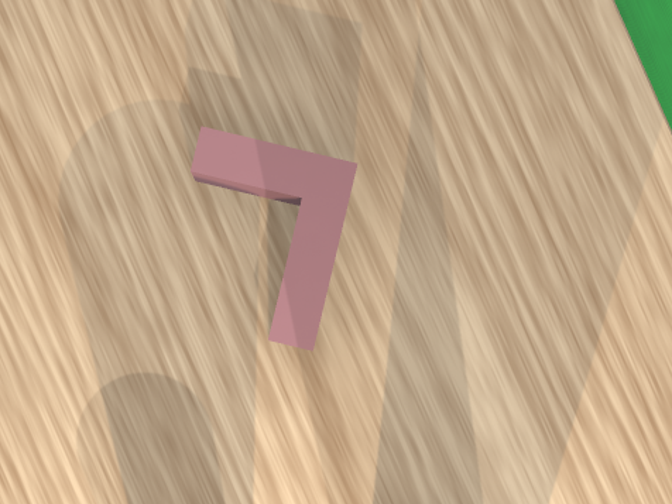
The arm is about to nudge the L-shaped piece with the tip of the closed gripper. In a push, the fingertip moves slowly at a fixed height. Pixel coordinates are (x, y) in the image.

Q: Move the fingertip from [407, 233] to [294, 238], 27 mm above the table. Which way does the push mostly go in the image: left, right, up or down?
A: left

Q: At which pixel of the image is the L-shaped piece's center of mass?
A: [289, 222]

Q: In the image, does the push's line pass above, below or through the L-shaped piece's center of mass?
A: Below it

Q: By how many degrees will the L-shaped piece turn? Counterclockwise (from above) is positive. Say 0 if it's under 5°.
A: -14
